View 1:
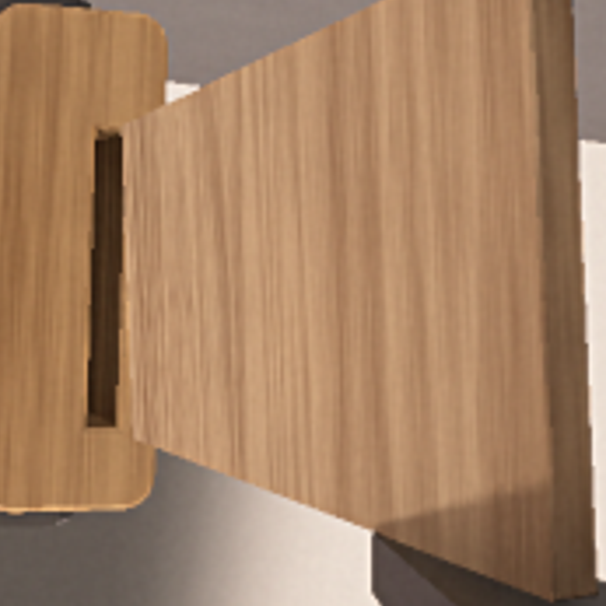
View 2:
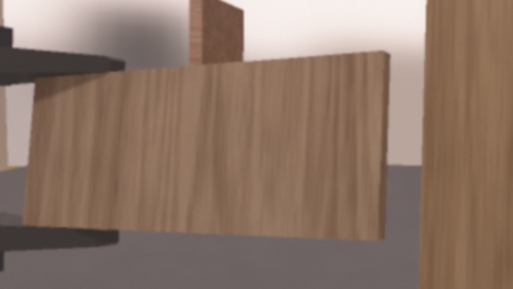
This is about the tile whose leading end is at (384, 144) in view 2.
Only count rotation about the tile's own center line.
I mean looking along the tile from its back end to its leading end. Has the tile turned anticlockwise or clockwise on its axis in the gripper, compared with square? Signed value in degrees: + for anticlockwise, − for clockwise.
4
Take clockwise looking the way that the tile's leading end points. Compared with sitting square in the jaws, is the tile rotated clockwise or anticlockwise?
anticlockwise
